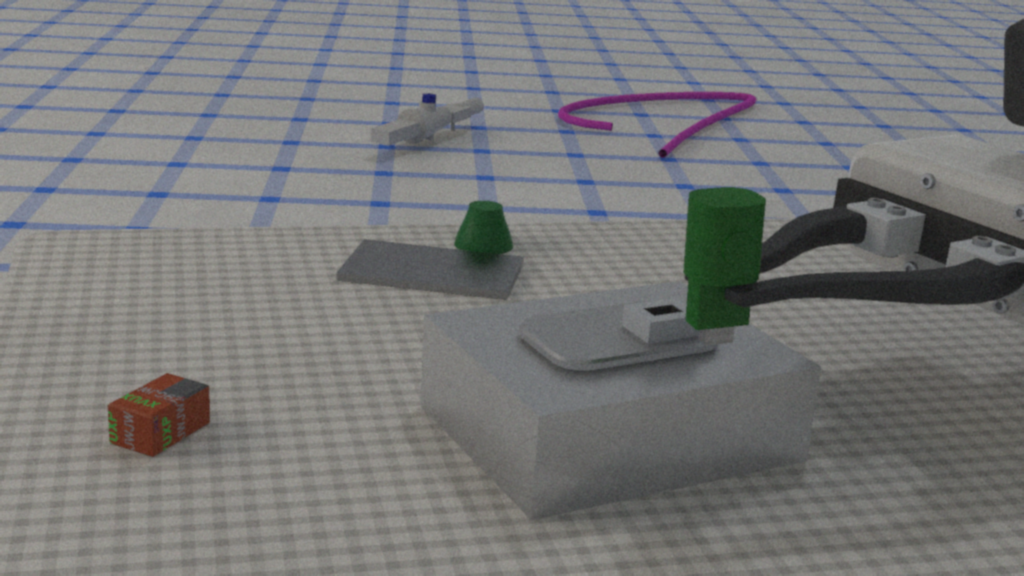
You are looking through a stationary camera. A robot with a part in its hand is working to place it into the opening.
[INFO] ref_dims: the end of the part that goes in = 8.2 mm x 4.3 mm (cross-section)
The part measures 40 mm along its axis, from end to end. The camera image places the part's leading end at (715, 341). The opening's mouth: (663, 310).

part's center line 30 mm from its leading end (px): (724, 233)
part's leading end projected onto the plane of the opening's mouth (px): (713, 356)
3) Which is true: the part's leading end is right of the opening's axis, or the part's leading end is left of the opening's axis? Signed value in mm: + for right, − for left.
15
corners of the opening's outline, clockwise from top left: (644, 308), (671, 304), (681, 311), (654, 315)
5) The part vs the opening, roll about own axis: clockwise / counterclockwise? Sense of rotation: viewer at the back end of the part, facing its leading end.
clockwise
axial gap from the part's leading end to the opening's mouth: 4 mm
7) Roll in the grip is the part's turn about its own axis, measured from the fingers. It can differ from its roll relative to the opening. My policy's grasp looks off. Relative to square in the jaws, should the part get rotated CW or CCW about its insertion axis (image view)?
CCW
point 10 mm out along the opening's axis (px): (666, 277)
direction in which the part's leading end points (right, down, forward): [-0.02, 0.93, 0.35]
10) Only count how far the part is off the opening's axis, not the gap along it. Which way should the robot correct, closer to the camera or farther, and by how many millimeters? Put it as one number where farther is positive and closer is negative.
+30 mm
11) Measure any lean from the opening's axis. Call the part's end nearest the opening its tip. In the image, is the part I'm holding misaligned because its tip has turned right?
Yes
